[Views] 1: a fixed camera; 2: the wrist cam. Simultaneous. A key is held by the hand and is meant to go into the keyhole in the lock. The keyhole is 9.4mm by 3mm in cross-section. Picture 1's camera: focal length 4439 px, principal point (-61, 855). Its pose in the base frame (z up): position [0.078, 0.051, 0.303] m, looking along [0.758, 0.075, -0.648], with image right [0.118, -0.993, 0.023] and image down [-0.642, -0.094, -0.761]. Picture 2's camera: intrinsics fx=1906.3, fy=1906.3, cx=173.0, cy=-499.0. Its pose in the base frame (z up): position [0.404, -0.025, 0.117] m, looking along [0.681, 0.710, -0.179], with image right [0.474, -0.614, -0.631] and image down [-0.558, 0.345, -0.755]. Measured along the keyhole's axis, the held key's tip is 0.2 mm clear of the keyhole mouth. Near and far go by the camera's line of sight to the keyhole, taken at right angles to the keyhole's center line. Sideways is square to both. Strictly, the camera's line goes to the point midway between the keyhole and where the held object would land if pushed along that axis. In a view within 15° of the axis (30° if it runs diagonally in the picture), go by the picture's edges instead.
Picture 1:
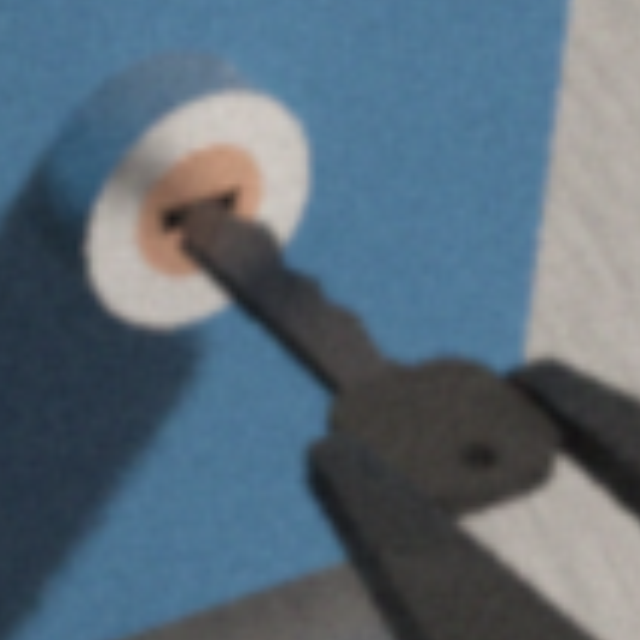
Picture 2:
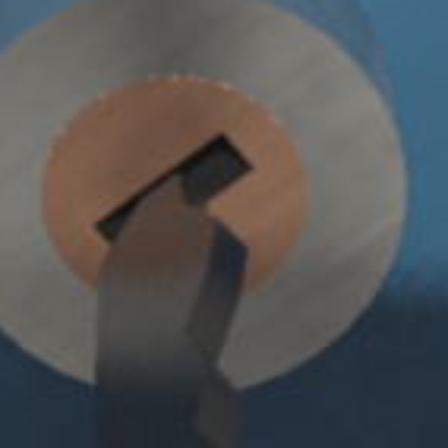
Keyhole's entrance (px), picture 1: (199, 211)
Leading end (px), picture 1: (201, 212)
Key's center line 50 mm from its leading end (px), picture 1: (493, 487)
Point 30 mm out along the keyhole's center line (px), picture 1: (373, 359)
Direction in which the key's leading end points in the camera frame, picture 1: [-0.50, -0.60, 0.62]
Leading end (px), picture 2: (175, 199)
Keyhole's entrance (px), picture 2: (173, 196)
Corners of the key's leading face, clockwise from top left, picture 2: (142, 198), (178, 171), (208, 201), (171, 228)
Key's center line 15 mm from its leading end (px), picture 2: (179, 393)
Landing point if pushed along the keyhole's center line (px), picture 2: (175, 197)
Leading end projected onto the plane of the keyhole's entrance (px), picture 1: (200, 211)
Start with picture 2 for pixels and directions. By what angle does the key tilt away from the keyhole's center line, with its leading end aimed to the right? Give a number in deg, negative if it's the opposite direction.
-1.0
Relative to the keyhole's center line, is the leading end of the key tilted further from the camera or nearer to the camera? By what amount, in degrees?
Nearer, 2.2 deg
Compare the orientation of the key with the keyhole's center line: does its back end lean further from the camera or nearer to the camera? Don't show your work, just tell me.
Further
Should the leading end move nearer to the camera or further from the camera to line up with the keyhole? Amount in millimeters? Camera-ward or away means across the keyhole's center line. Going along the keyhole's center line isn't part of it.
Nearer, 0.1 mm
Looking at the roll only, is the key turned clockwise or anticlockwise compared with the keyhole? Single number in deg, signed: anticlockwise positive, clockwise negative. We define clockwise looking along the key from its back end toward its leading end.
+1.6
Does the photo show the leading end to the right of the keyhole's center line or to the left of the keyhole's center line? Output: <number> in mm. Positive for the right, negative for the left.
+0.1
